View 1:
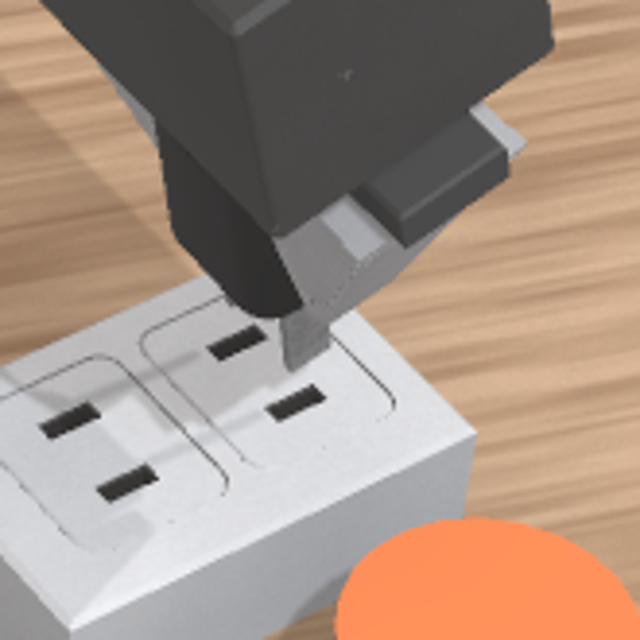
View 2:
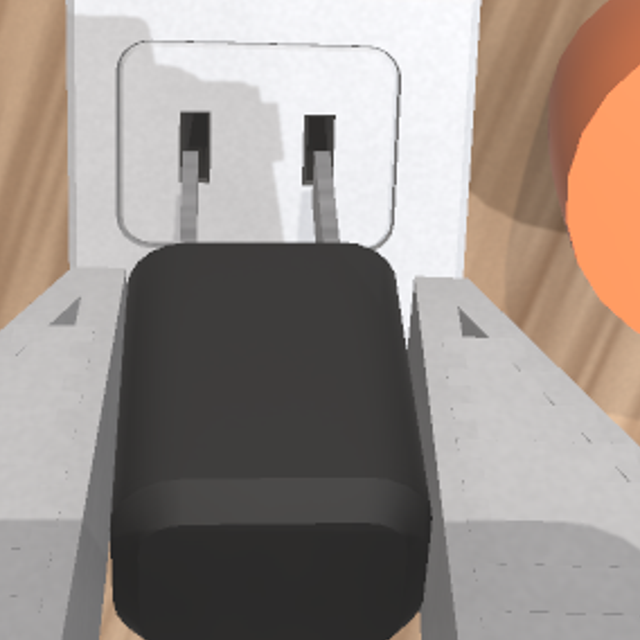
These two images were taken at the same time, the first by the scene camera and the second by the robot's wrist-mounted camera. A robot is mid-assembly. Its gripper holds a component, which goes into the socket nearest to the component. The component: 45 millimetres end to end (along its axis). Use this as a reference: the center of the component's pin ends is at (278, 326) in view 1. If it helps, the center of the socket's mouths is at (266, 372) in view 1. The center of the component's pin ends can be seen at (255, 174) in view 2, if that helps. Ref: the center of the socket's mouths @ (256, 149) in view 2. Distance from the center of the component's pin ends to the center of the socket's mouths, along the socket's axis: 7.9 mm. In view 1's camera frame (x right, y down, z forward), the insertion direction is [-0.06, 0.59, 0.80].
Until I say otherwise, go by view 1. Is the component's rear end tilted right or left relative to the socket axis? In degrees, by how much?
Left, 8.3 deg
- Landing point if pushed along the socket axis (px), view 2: (257, 139)
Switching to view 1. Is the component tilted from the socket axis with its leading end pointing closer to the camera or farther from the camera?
Farther
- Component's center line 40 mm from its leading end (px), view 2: (269, 532)
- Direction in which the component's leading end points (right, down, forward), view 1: [0.10, 0.43, 0.89]
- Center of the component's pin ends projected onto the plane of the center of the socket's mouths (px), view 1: (273, 370)
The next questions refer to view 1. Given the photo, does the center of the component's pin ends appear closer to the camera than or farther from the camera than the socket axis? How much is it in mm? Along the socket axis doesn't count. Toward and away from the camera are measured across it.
Farther, 1 mm
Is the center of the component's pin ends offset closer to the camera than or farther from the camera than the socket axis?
Farther
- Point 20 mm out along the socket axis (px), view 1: (280, 258)
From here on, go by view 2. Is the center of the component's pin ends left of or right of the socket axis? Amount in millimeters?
0 mm
